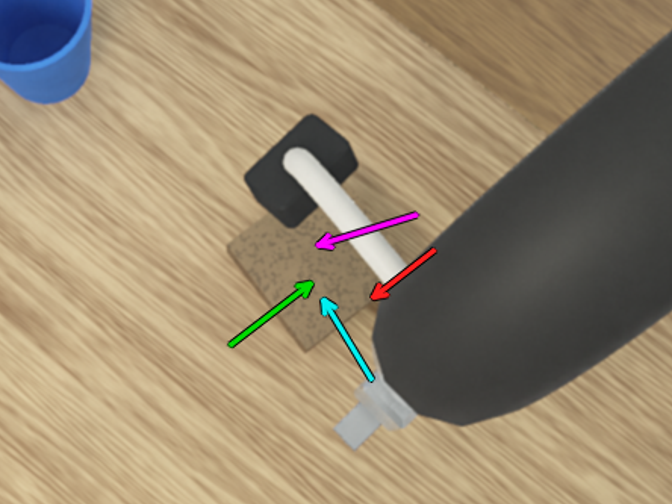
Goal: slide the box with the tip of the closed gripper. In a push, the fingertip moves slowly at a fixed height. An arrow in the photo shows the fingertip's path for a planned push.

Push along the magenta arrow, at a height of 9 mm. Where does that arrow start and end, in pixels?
From (416, 215) to (318, 245)

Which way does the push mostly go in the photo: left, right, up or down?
left

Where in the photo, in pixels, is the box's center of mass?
(318, 259)

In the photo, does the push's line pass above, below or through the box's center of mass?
Above it

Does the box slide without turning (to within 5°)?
No
